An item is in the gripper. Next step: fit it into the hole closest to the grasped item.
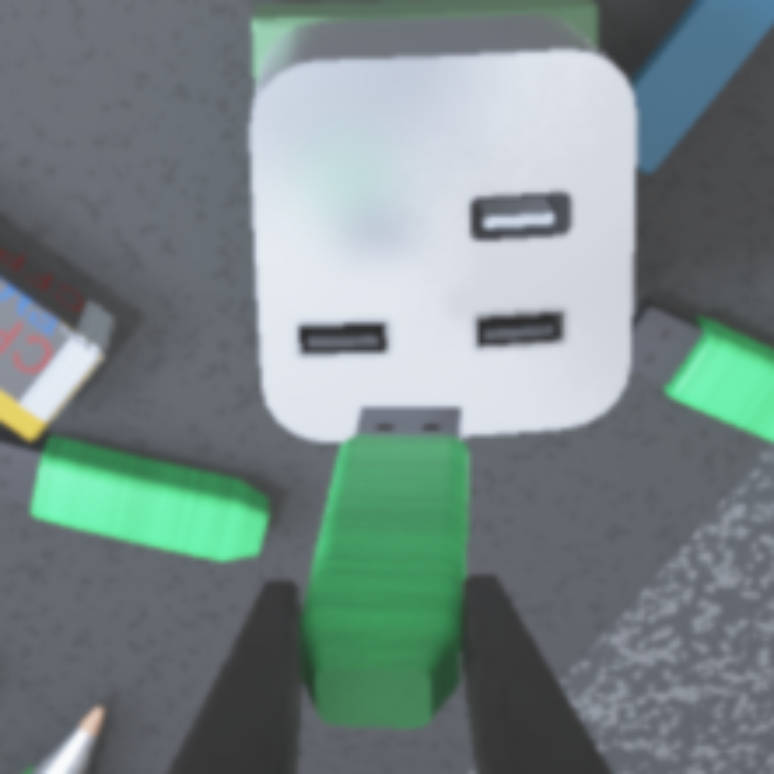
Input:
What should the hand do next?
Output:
Tilt the item's rear end 8 deg right, pivoting on its tip. Move the item 8 mm left and 2 mm away from the camera. Then slide it straight in.
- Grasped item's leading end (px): (411, 421)
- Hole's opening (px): (343, 338)
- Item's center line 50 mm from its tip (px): (375, 682)
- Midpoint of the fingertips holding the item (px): (381, 624)
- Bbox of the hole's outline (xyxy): [297, 321, 388, 355]
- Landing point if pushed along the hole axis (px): (395, 321)
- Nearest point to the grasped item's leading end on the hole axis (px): (349, 441)
